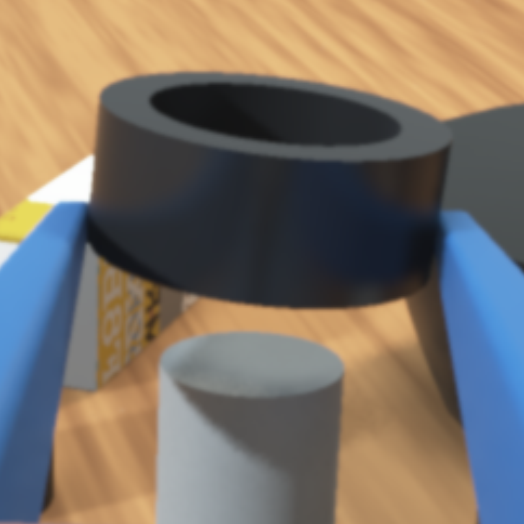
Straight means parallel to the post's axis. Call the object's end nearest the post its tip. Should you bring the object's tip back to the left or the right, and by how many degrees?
The right, 5°
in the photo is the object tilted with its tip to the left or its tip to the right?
left
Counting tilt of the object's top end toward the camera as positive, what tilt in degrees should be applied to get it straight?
2°
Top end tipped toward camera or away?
away
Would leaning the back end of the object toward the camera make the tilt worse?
No
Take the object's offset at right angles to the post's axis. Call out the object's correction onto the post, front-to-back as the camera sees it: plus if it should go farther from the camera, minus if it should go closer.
-6.6 mm
